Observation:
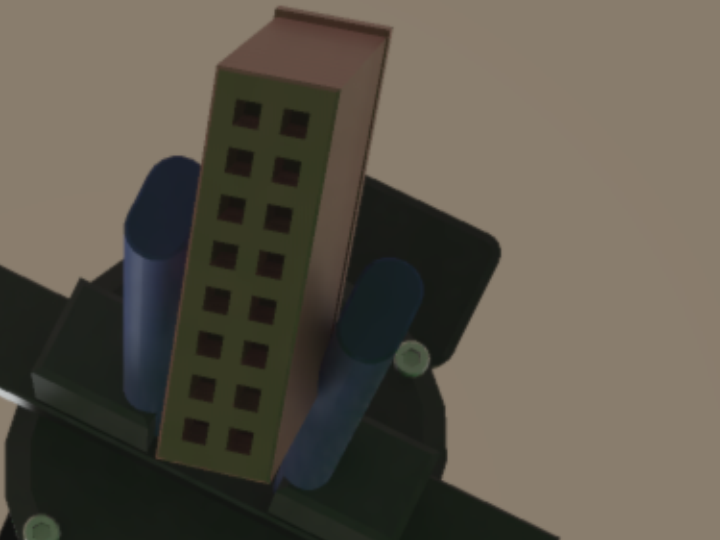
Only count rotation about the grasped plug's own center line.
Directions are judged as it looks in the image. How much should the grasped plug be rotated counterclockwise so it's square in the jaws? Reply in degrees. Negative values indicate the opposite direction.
-14

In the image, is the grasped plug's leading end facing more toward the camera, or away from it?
toward

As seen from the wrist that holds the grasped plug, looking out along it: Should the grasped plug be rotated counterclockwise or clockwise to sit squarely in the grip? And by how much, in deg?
counterclockwise, 14°

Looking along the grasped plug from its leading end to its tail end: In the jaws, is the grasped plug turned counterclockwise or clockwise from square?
counterclockwise

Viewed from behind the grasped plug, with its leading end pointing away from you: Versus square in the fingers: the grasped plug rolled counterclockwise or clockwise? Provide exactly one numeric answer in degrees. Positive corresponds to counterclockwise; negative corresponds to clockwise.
-14
